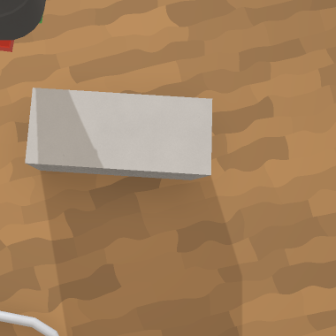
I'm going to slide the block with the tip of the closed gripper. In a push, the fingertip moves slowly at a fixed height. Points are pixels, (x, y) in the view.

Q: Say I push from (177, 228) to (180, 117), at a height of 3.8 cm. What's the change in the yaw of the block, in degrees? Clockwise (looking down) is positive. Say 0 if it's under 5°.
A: -39
